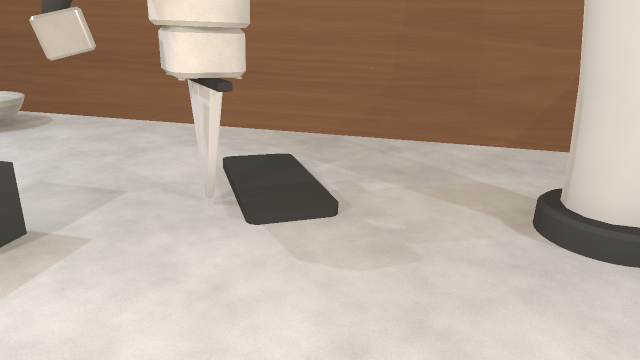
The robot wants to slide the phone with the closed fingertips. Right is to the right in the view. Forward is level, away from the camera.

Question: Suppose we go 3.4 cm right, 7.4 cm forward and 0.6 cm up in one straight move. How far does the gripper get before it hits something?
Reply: About 2.7 cm
